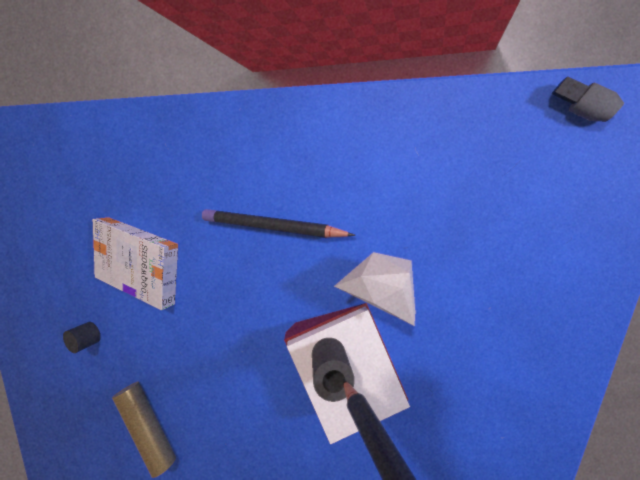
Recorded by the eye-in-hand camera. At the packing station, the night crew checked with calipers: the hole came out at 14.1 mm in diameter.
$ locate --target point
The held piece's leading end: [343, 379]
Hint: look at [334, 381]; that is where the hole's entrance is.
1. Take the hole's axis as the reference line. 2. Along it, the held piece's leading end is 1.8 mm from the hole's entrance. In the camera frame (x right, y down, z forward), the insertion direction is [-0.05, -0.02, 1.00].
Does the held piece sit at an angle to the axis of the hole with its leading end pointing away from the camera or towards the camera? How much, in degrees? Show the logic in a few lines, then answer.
Leading end at [343, 379]
50 mm back along its center line: [379, 444]
If it were straight, that would be at [360, 443]
The difference has a component of 7.6 px away from the camera
At about 2.34 px/mm, that's 7.6 / 2.34 = 3.2 mm
Its back end leans asin(3.2 / 50) = 4° that way, so its leading end points towards the camera
Final answer: towards, 4°

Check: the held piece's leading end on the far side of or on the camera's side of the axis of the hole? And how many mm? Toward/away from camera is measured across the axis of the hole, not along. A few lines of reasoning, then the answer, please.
Leading end at [343, 379], hole at [334, 381]
Gap along the axis ≈ 1.8 mm
Pushed straight in, it lands at [343, 378]
Its miss has a component of 1.0 px towards the camera
Scale that way ≈ 1.62 px/mm
Offset = 1.0 / 1.62 = 0.6 mm
Final answer: camera's side, 0.6 mm

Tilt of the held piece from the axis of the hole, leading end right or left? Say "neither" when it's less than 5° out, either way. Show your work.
Leading end at [343, 379]
50 mm back along its center line: [379, 444]
If it were straight, that would be at [360, 443]
The difference has a component of 18.5 px right
At about 2.39 px/mm, that's 18.5 / 2.39 = 7.7 mm
Its back end leans asin(7.7 / 50) = 9° that way, so its leading end points left
Final answer: left

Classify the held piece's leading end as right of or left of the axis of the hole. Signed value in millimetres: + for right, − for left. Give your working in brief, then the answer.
Leading end at [343, 379], hole at [334, 381]
Gap along the axis ≈ 1.8 mm
Pushed straight in, it lands at [343, 378]
Its miss has a component of 9.6 px right
Scale that way ≈ 1.65 px/mm
Offset = 9.6 / 1.65 = 5.8 mm
Final answer: +5.8
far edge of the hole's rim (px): [336, 392]
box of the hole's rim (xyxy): [322, 370, 345, 392]
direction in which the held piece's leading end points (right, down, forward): [-0.22, -0.04, 0.97]
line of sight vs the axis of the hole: 29°
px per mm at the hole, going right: 1.7
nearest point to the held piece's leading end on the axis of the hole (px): [334, 383]
